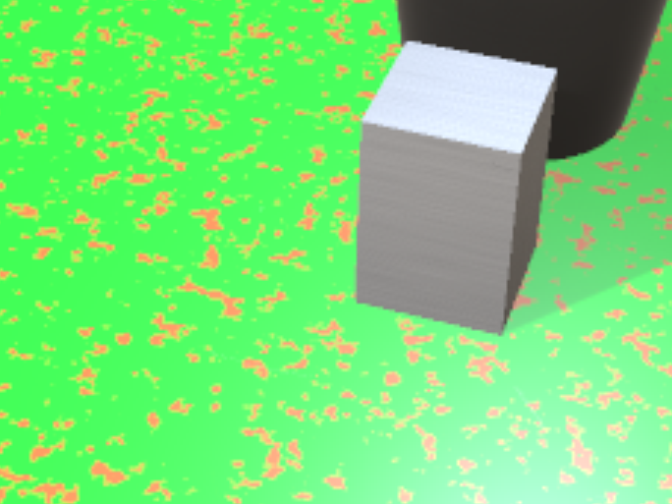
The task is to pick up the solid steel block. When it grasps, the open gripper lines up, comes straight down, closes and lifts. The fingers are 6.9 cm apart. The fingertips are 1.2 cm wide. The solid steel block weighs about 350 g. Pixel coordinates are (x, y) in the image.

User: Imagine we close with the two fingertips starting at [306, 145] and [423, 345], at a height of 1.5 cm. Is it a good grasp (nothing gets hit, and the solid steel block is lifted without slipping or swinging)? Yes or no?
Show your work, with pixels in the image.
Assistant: Way in: clear.
The fingers overlap it by 3.1 cm from their tips.
They meet a corner or a slope.
That's too steep for friction to hold.
Answer: No
